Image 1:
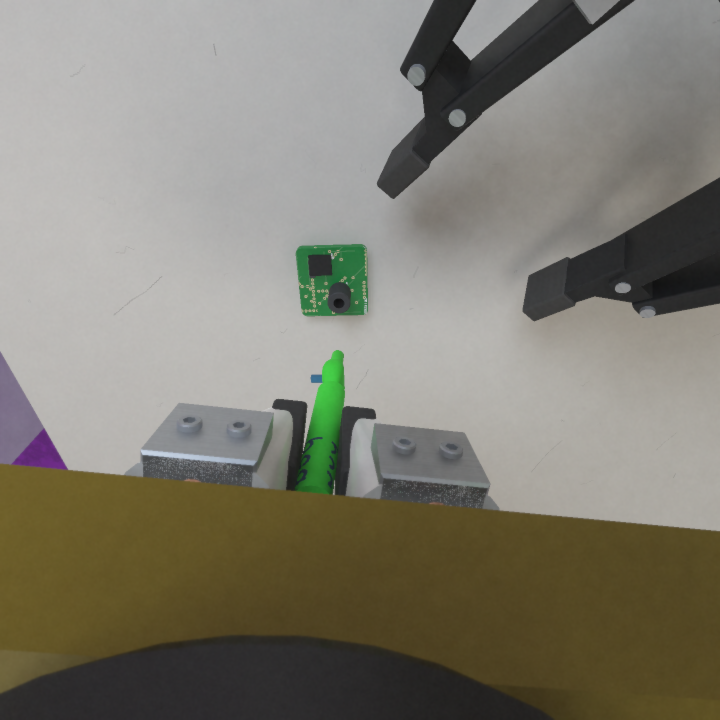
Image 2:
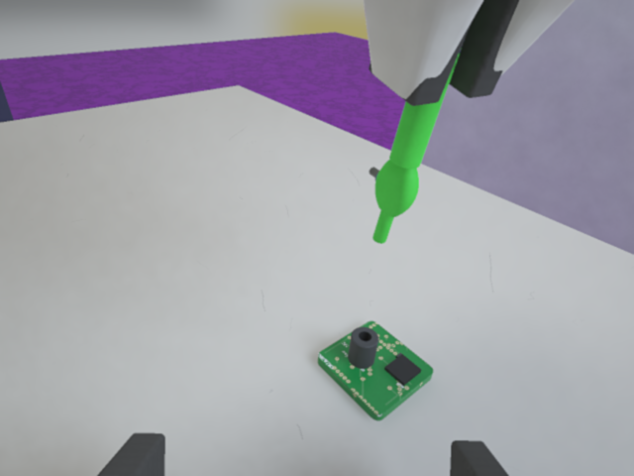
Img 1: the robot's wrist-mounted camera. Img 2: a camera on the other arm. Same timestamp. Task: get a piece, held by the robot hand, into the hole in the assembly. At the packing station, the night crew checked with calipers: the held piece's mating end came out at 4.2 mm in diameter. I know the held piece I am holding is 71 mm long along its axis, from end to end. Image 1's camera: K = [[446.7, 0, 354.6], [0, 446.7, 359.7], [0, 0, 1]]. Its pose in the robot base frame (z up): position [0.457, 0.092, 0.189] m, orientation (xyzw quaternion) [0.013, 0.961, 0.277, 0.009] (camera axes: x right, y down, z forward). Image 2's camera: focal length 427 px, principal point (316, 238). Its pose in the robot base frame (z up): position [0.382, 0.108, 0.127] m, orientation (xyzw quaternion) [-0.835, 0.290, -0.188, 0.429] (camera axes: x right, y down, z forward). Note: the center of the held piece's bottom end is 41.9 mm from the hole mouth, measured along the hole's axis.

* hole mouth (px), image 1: (338, 303)
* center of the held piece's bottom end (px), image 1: (337, 355)
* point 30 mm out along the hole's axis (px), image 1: (335, 337)
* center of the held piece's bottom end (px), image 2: (379, 239)
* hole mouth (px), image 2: (365, 336)
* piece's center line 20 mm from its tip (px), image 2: (397, 181)
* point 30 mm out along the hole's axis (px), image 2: (377, 269)
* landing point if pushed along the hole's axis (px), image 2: (361, 337)
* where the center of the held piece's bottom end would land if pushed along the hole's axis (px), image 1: (342, 303)

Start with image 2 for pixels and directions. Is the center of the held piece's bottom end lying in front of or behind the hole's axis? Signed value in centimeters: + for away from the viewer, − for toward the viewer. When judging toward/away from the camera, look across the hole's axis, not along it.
-0.09

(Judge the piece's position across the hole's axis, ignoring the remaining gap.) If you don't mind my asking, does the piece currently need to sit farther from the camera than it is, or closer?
farther

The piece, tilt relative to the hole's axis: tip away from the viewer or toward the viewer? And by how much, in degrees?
away, 3°

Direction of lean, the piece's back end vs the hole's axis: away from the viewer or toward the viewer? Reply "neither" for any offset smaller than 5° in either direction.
neither

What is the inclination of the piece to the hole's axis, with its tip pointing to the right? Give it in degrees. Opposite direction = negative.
-6

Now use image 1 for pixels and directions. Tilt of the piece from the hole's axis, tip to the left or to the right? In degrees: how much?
right, 2°

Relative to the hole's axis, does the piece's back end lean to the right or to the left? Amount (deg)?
left, 2°

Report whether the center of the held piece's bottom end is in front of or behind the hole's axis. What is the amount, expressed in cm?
behind, 0.01 cm

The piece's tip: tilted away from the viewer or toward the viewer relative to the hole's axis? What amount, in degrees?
away, 7°
